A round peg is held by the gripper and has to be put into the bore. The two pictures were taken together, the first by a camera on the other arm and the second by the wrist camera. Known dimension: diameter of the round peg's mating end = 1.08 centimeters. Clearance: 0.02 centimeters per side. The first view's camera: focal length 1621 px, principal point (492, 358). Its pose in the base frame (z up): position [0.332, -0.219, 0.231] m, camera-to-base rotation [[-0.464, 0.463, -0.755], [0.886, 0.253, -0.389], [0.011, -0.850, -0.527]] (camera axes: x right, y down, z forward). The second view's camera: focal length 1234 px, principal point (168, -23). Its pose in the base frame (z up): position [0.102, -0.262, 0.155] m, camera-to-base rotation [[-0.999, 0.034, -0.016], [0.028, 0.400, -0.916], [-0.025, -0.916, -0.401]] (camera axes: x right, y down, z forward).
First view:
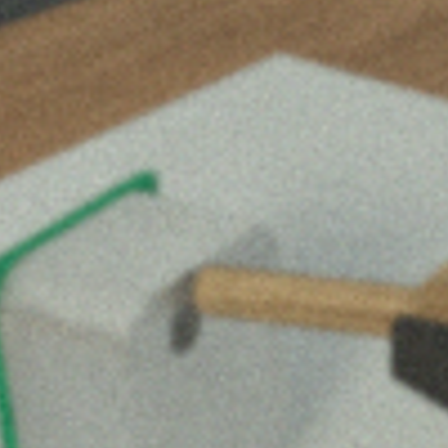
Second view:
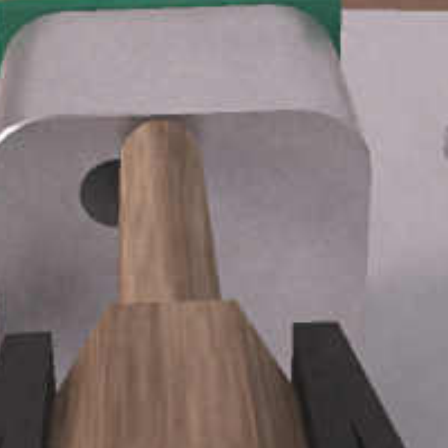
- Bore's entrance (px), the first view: (186, 329)
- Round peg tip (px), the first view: (210, 290)
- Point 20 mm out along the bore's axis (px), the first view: (267, 353)
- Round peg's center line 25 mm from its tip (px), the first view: (311, 302)
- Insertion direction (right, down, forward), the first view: [-0.89, -0.25, 0.39]
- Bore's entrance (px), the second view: (120, 193)
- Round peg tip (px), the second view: (161, 158)
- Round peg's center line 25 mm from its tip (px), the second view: (165, 244)
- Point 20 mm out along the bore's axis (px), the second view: (119, 285)
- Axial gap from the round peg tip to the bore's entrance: 2.7 mm
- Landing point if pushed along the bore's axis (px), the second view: (160, 147)
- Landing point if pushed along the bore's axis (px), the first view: (199, 287)
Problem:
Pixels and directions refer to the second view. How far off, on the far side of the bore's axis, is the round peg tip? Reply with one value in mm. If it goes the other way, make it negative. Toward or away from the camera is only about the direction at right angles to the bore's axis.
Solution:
-7.3
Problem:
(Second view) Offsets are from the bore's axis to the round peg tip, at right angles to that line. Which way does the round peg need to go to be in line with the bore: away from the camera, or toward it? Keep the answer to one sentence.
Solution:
It needs to go away from the camera.
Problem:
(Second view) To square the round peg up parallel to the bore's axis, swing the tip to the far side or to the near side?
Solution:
Near side
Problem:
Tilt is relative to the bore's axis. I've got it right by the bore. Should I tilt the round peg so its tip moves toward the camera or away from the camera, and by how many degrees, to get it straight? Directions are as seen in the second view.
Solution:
Tip toward the camera, 9°
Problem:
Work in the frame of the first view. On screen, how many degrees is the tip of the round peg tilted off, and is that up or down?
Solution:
7°, down
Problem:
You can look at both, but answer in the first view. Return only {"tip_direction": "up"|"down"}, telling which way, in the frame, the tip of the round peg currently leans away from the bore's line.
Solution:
{"tip_direction": "down"}
